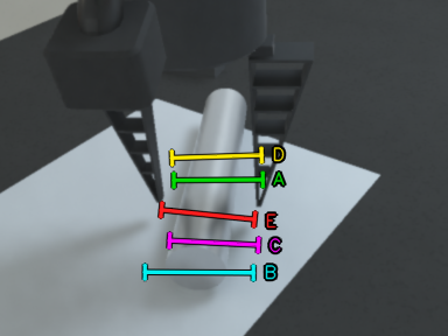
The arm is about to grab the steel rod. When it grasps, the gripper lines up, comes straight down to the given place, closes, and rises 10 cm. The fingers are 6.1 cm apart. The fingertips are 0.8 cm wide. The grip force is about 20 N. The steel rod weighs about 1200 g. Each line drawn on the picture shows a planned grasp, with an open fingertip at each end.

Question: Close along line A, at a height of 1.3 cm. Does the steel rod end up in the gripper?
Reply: Yes.
